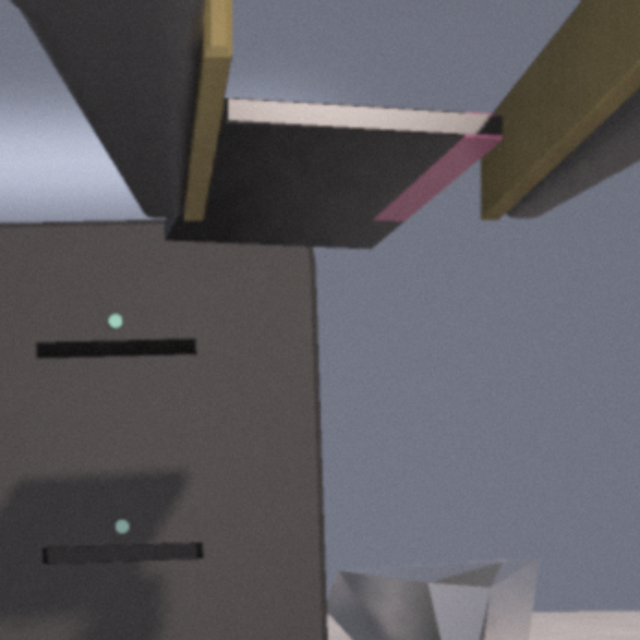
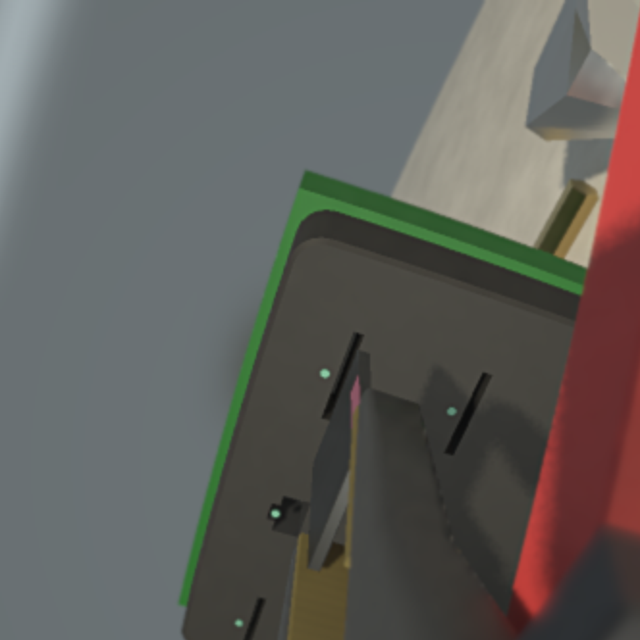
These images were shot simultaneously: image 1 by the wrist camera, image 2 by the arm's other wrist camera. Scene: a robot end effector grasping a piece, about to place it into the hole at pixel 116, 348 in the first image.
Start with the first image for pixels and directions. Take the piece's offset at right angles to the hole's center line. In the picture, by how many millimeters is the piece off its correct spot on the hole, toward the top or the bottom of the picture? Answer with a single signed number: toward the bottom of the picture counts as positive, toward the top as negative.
-4.7 mm

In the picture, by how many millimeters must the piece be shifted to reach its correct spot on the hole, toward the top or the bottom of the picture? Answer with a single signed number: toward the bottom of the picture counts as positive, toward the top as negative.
+4.7 mm

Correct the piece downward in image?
Yes

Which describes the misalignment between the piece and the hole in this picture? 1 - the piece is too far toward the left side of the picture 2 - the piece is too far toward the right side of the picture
2

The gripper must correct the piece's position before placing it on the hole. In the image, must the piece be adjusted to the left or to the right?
To the left

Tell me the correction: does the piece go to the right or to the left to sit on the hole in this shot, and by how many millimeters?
To the left, 17.0 millimeters

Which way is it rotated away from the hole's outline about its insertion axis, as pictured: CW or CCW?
CW

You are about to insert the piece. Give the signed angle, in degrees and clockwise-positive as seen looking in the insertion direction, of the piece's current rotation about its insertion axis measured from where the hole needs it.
+2°

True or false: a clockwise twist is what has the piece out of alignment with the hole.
True

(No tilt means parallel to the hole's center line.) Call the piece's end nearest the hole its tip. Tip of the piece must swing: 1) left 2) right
2

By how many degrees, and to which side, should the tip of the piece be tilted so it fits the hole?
6° to the right
